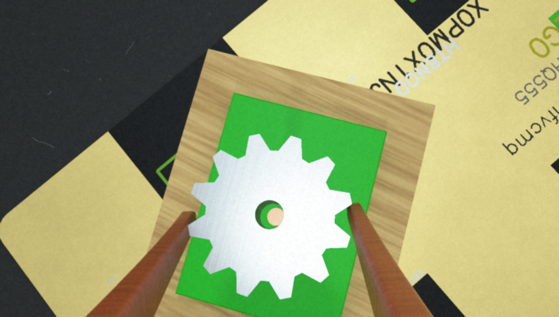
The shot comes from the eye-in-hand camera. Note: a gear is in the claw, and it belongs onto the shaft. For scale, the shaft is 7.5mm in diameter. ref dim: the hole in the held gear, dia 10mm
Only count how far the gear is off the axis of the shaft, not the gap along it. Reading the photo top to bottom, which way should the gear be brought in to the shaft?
Toward the top
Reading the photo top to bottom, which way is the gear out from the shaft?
Toward the bottom
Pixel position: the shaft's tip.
(276, 216)
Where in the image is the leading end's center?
(273, 217)
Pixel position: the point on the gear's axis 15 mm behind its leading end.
(271, 215)
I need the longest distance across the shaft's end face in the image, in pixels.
18
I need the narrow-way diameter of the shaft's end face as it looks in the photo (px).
17
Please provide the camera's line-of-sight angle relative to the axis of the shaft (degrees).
4
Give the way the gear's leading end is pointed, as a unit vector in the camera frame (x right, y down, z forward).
[0.05, 0.14, 0.99]
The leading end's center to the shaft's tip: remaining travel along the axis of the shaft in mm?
Hard to tell from nearly end-on: roughly 18 to 42 mm. A side view would help.
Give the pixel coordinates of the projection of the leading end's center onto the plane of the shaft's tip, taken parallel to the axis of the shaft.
(276, 219)
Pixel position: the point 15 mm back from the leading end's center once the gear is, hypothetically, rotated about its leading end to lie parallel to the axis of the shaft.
(271, 215)
